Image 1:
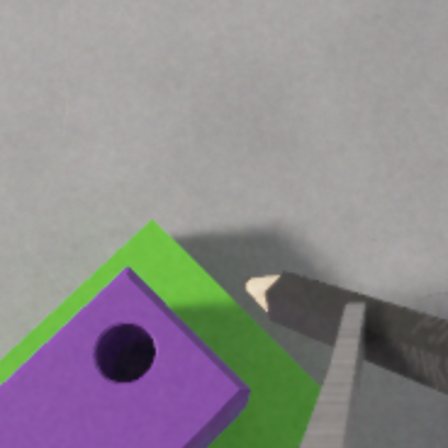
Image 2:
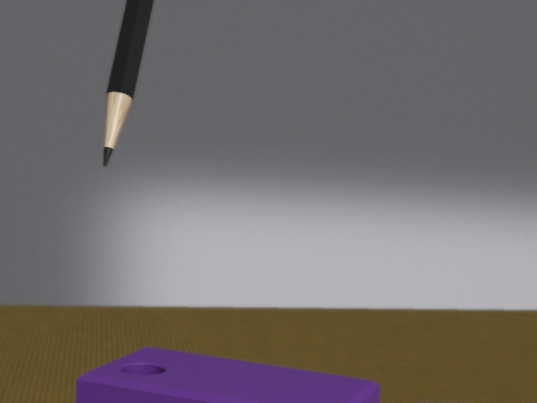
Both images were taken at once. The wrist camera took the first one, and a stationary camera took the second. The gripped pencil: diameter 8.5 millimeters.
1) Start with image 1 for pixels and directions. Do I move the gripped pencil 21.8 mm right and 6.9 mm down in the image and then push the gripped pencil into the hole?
No. That move goes the wrong way. Swing the gripped pencil's tail end 19° left and 14° up in the image, pivoting on its bottom. Move the gripped pencil 21.8 mm left and 6.9 mm down in the image. Then guide it straight in.

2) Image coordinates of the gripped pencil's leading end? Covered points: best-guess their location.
(243, 282)

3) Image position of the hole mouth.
(125, 352)

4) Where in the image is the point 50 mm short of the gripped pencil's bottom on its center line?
(377, 330)

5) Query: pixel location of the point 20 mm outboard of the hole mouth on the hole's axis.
(116, 342)

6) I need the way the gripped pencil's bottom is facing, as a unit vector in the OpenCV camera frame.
[-0.47, 0.03, 0.88]

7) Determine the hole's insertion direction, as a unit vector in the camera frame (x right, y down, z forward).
[-0.16, 0.30, 0.94]

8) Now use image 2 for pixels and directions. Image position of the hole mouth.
(142, 368)

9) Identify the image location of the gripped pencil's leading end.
(104, 165)

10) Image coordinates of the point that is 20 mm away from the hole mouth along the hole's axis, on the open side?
(145, 291)

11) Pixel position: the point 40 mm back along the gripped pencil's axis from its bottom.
(133, 34)

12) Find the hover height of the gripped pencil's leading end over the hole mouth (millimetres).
50.4 mm

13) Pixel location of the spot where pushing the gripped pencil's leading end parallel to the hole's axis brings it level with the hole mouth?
(99, 348)

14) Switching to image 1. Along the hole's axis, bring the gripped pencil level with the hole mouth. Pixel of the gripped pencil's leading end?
(241, 318)

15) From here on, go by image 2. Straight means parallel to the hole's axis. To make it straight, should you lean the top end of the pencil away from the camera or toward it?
toward
